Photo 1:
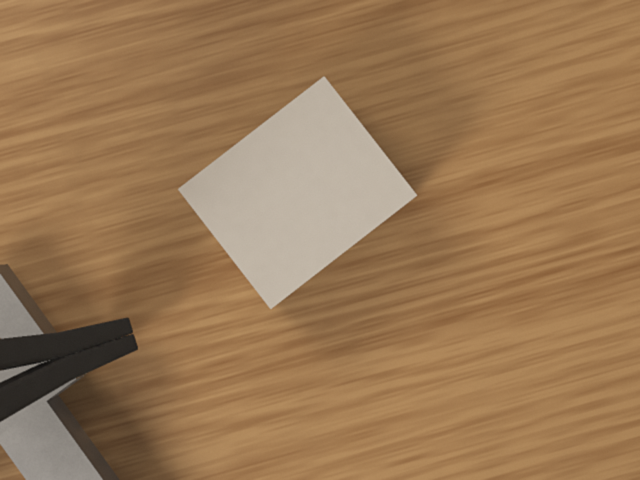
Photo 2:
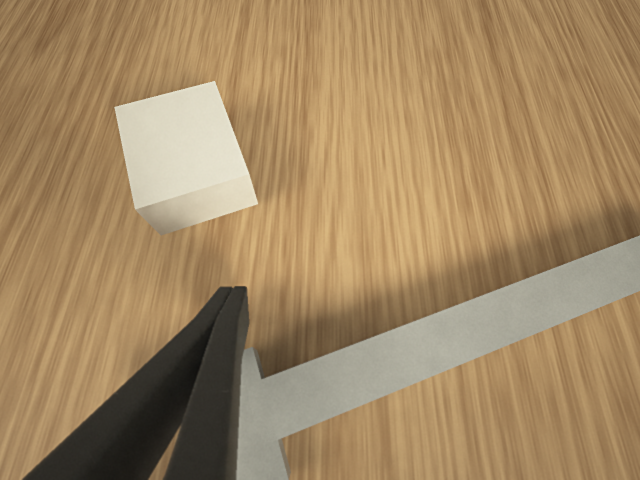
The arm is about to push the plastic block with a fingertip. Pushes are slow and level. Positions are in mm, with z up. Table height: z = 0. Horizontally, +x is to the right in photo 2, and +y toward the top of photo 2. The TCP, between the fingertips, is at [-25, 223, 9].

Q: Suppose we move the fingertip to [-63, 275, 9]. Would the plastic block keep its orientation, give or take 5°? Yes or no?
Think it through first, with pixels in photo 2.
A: The push goes from [234, 305] to [166, 198].
In photo 2, it goes mostly up.
The center of mass is at [188, 156]. Projected to the push's height, it's at [190, 161].
The push's line passes left of the center of mass.
Pushing up, left of the center of mass, turns it clockwise.
Answer: No

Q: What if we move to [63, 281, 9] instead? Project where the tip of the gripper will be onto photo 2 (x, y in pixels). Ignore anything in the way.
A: [424, 189]

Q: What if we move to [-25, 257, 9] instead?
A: [241, 233]

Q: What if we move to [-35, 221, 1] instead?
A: [214, 314]
